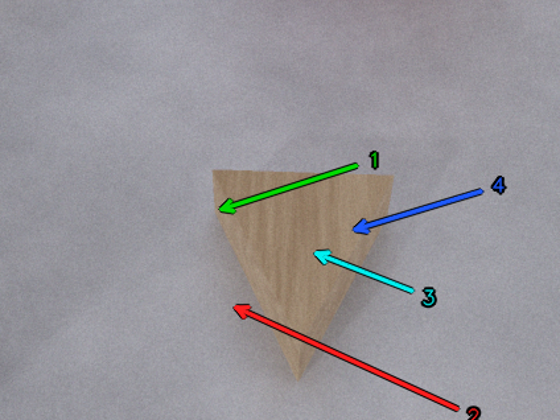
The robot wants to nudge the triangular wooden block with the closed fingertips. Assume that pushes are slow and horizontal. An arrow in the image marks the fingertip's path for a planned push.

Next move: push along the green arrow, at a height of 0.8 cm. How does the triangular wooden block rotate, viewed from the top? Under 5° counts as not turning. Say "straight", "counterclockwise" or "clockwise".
counterclockwise

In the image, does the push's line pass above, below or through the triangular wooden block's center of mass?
Above it

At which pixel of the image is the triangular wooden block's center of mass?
(300, 245)
